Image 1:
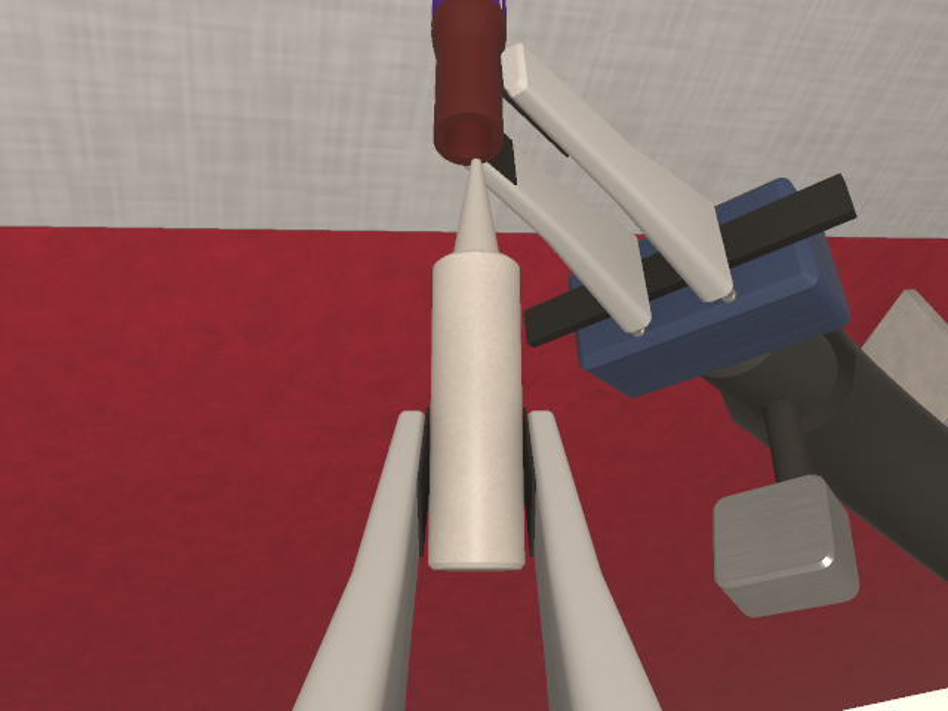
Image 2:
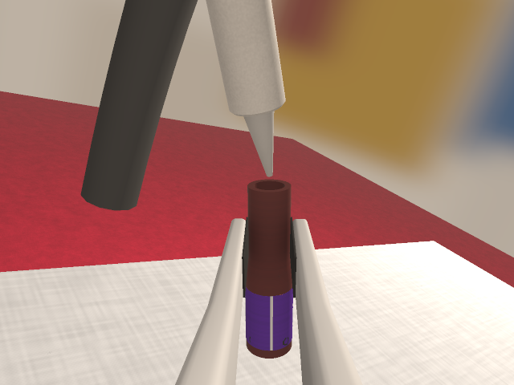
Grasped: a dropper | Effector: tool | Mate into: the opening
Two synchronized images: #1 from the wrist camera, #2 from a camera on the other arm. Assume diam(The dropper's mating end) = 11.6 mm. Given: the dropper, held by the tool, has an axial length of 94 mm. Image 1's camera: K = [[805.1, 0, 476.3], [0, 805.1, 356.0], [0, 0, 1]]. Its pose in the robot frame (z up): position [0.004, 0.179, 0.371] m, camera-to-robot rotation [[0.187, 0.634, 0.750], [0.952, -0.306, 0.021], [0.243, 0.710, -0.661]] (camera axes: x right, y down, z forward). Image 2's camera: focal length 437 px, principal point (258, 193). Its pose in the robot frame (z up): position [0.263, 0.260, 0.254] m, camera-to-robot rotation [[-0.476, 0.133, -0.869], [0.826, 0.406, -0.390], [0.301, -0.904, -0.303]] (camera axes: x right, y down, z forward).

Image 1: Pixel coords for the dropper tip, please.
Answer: (476, 161)

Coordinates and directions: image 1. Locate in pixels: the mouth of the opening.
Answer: (468, 140)

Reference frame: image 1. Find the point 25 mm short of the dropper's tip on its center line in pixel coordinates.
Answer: (476, 258)

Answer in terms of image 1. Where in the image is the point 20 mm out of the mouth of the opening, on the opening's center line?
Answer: (468, 203)

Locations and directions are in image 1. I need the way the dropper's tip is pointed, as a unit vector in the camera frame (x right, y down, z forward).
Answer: [0.00, -0.96, 0.29]

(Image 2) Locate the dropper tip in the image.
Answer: (269, 175)

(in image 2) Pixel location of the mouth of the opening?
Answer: (269, 185)

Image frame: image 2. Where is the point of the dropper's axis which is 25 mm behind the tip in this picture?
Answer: (258, 112)

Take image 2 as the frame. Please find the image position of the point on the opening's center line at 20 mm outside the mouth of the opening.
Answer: (269, 133)

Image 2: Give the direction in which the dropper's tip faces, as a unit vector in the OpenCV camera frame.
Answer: [0.17, 0.86, 0.49]

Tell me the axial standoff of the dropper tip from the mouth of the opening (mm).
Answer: 4.8

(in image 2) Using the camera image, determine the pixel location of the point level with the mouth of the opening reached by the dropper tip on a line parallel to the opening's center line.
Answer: (269, 187)

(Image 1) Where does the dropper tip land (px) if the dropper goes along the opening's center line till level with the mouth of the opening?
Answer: (476, 146)

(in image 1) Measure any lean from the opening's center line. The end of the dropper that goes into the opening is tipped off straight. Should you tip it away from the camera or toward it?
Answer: away

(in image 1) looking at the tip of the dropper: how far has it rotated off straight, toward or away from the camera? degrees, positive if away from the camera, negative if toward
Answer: -15°

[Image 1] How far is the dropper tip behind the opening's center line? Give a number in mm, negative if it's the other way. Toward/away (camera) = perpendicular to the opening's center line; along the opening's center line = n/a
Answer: 2.1

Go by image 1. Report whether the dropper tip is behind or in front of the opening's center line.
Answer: behind

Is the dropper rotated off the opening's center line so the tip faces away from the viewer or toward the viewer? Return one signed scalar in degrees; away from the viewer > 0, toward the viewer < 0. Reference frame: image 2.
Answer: 12

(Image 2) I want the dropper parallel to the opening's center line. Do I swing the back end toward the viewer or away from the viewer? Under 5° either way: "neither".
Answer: away
